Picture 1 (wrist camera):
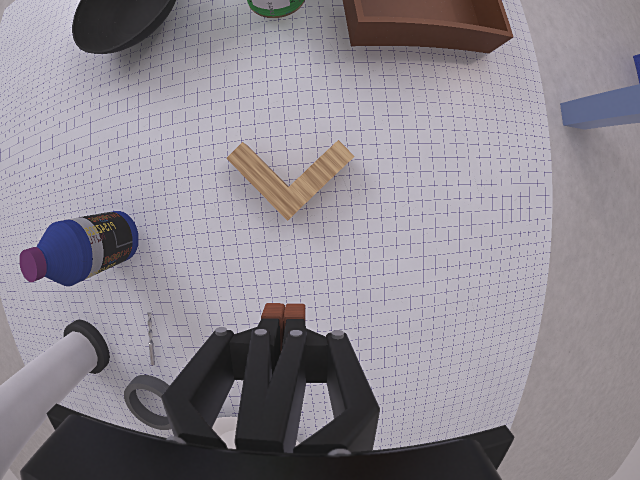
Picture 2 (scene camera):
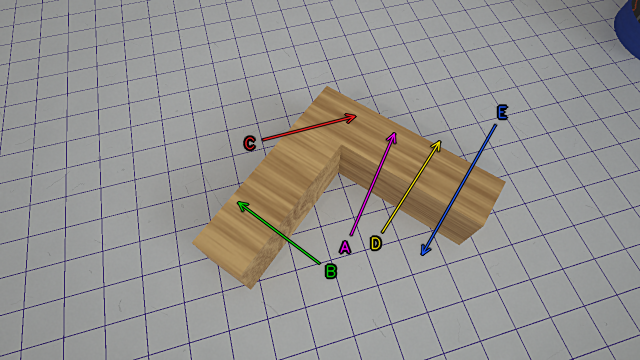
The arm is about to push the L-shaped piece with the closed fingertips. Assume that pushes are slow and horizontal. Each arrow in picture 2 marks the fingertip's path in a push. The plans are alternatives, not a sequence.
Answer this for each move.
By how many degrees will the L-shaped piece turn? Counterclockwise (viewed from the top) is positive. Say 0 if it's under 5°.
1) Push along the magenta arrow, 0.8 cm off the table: 35
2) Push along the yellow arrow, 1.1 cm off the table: 43
